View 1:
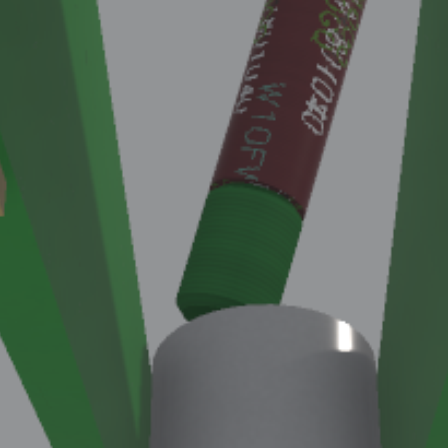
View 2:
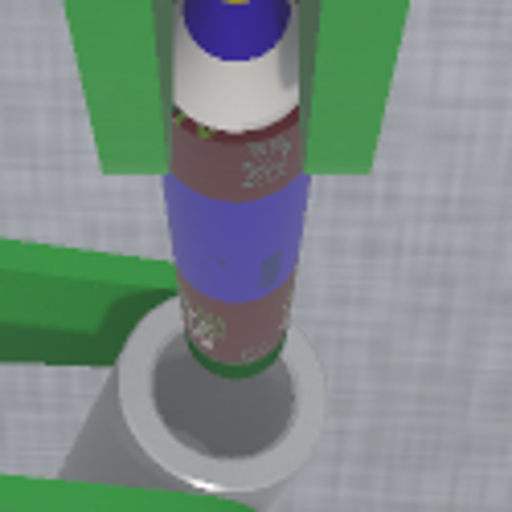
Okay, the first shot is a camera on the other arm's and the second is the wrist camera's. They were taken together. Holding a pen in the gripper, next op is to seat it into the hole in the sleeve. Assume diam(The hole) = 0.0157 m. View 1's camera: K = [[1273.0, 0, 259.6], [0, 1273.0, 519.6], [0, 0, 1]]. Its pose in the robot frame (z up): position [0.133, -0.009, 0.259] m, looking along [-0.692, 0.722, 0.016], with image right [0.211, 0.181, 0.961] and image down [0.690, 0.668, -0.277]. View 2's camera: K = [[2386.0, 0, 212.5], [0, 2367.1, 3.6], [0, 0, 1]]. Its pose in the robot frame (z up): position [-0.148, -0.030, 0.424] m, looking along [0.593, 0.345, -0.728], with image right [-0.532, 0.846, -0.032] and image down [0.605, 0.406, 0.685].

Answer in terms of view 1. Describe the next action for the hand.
Swing the pen's rear end 16° left and 14° away from the camera, pivoting on its leading end. Move the pen 4 mm right. Then push it straight in.
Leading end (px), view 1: (221, 323)
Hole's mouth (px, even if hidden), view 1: (263, 366)
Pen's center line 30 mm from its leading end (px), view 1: (294, 76)
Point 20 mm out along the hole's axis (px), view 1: (261, 214)
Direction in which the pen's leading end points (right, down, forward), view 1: [-0.26, 0.95, -0.19]
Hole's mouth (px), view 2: (225, 387)
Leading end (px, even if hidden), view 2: (235, 329)
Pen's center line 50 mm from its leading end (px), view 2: (236, 252)
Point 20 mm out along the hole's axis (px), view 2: (272, 313)
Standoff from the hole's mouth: 5 mm
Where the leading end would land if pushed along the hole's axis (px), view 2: (223, 349)
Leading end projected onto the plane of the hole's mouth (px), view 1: (221, 366)
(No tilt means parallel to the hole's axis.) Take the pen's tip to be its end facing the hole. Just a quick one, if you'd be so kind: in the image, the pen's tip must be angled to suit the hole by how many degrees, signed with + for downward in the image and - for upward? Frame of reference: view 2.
+16°
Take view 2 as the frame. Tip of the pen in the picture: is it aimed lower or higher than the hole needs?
higher
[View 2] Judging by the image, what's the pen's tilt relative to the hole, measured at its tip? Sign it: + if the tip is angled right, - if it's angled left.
13°
